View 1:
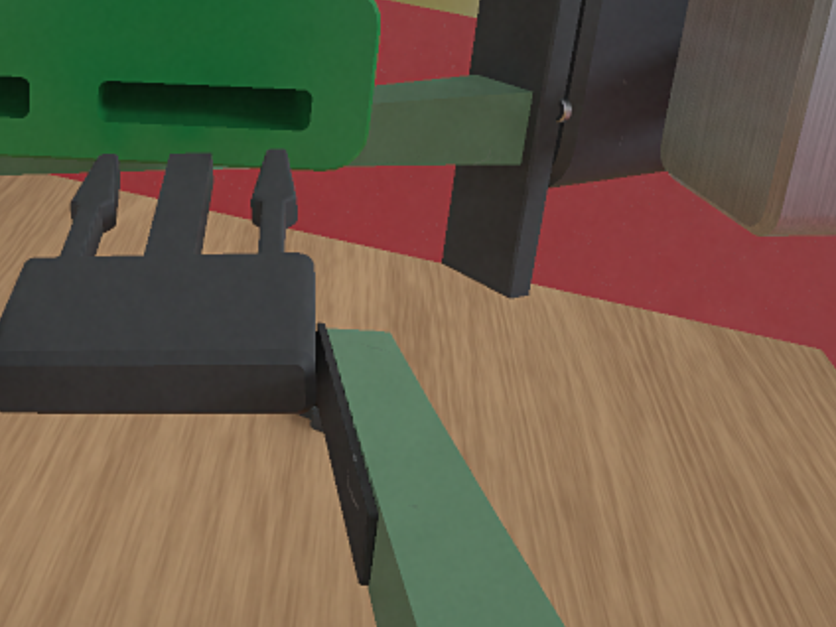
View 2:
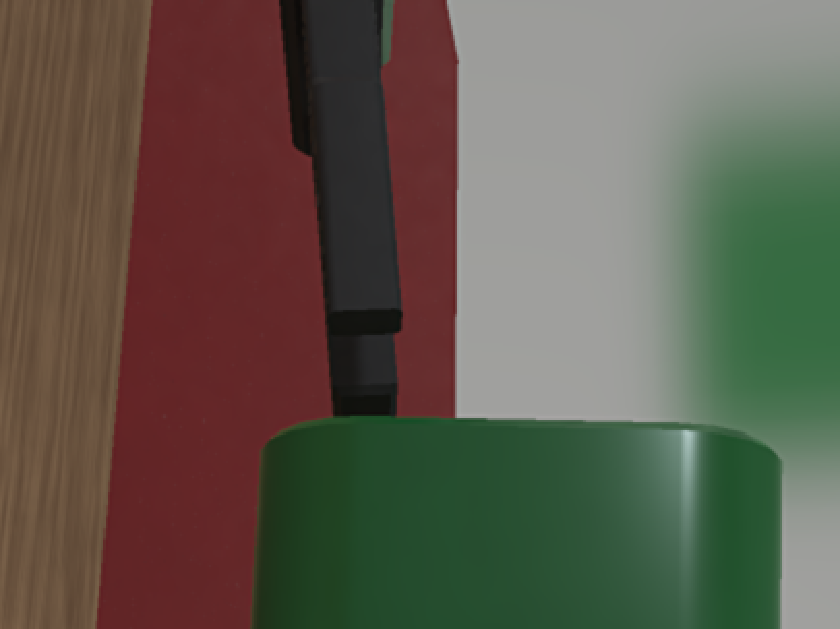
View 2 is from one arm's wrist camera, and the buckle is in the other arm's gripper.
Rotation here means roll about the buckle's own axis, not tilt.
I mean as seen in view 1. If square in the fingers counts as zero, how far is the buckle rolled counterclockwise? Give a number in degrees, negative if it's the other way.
7.0
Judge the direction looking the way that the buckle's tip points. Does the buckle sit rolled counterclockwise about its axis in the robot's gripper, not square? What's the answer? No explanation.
Yes
